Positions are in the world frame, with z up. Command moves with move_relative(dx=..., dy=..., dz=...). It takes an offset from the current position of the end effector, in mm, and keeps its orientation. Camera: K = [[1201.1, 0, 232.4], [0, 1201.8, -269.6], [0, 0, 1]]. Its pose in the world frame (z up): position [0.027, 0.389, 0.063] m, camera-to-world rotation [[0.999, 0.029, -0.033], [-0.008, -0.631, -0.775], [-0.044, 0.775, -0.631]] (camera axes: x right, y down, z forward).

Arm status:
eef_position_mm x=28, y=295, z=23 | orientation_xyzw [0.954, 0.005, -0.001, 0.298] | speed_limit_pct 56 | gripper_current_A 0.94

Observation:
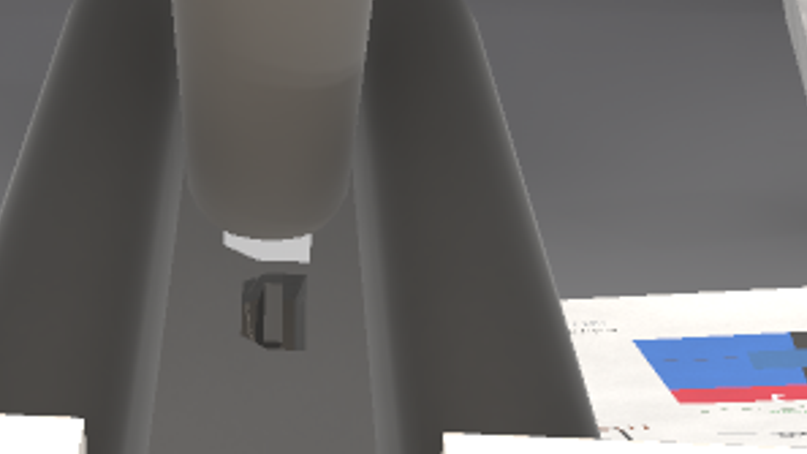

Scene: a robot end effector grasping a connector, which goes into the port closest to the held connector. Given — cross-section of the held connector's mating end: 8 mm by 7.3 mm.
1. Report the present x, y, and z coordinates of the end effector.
x=28, y=295, z=23
